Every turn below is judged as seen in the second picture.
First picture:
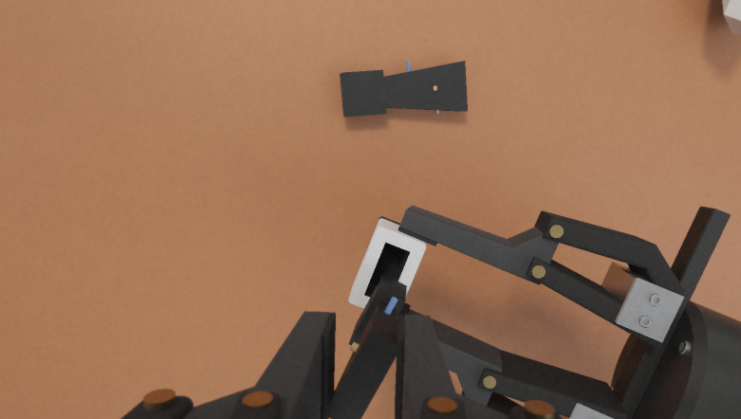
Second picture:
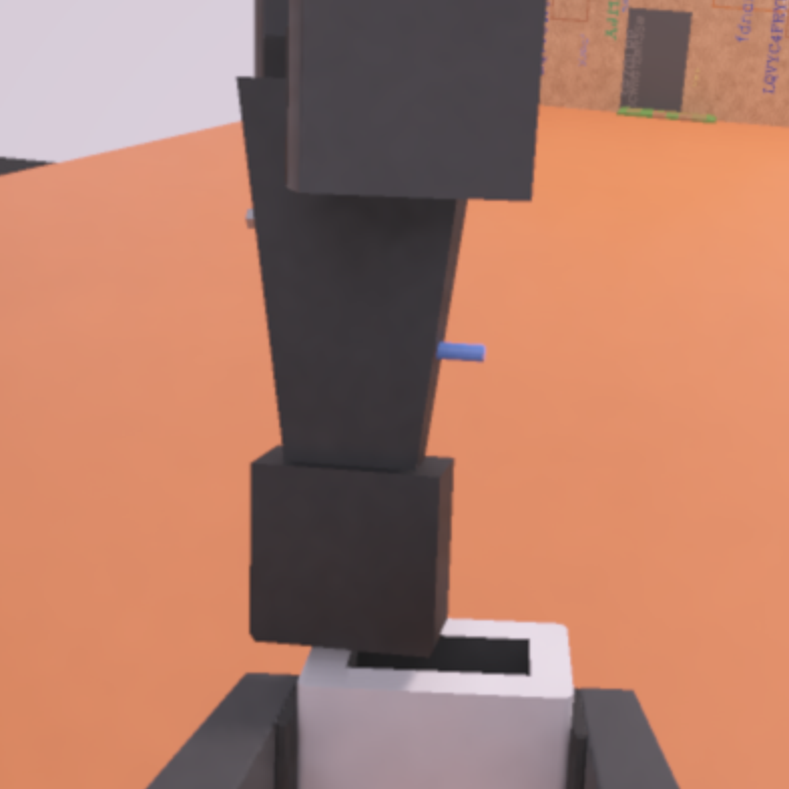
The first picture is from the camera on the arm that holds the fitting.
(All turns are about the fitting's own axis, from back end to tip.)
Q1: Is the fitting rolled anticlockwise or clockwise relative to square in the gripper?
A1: clockwise

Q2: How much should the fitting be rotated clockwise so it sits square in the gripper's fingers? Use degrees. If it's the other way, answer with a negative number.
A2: -26
